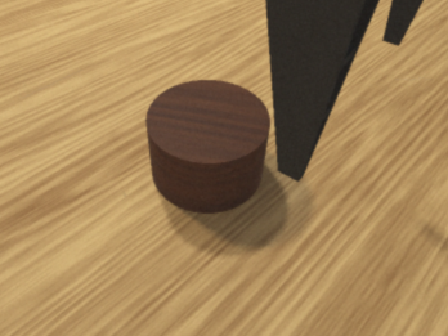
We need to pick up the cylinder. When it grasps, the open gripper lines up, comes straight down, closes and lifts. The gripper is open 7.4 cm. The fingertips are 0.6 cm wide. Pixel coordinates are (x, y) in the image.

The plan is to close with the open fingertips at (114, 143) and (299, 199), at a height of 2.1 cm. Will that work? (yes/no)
no
